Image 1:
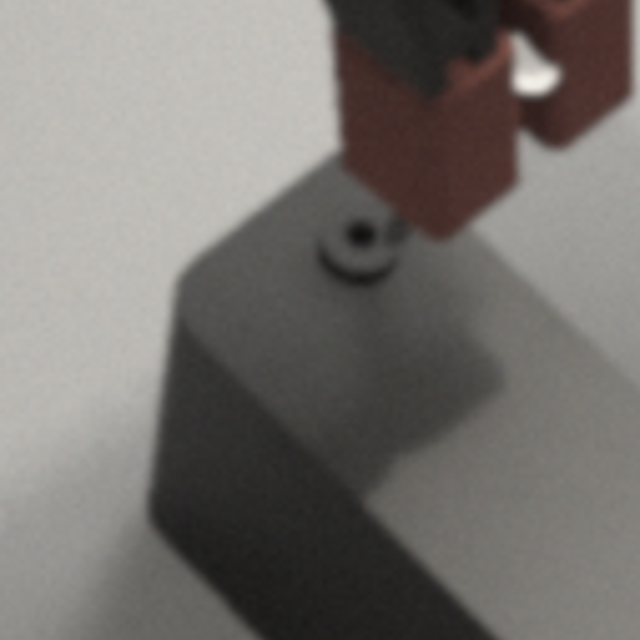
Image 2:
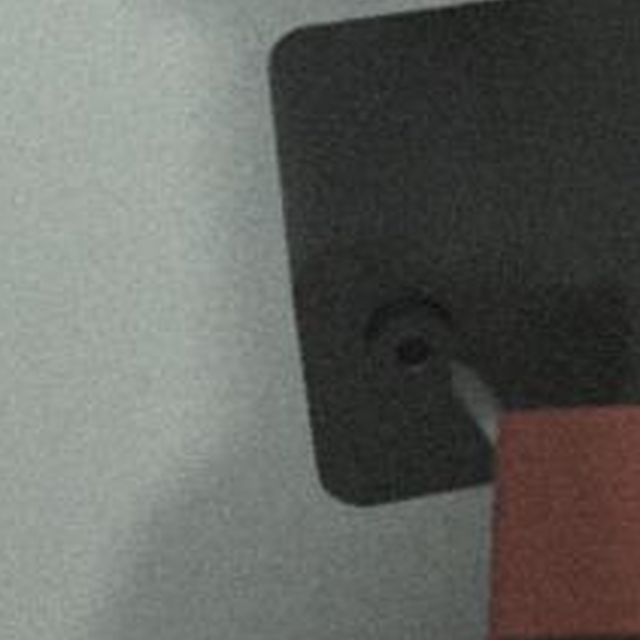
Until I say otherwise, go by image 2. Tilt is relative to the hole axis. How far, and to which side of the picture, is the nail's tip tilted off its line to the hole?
12° to the left
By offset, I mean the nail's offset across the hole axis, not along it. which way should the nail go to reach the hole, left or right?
left
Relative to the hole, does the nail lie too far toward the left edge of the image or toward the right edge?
It lies too far toward the right edge.
